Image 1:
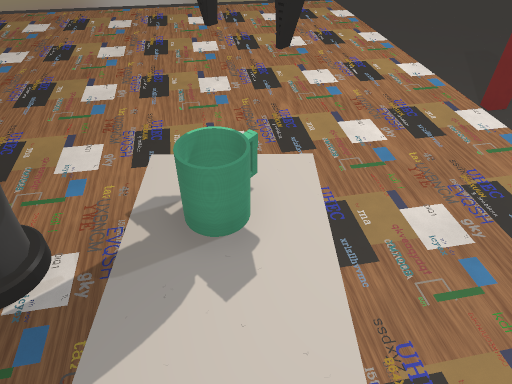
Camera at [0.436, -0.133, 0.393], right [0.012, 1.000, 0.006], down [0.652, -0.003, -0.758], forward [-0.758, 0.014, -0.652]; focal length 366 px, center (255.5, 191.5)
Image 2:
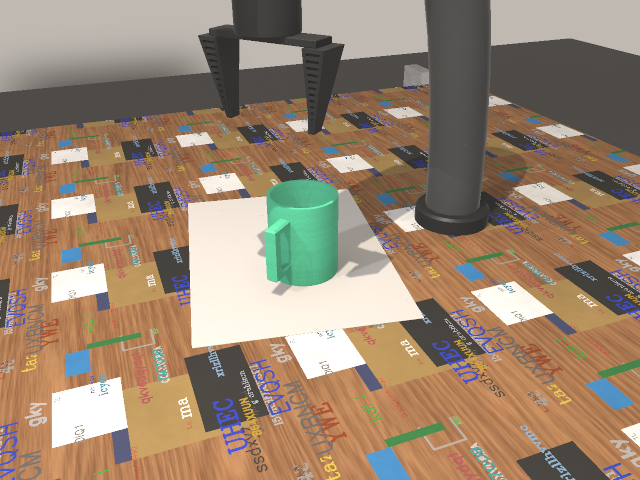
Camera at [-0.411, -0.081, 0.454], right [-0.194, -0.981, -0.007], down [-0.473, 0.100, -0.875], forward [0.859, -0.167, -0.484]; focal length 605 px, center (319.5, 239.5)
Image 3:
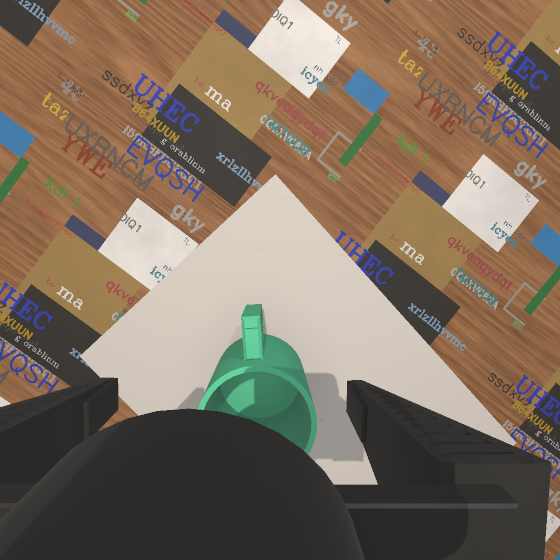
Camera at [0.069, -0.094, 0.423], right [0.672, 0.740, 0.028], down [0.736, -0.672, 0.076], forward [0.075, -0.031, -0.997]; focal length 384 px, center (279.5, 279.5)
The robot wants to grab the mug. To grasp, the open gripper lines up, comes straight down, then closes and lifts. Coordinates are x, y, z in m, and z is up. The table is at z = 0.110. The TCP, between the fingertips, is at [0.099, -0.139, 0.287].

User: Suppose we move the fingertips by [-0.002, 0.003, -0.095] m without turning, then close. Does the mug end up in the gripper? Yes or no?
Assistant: No

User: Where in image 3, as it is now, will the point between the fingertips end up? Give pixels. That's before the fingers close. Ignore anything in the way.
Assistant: [248, 330]
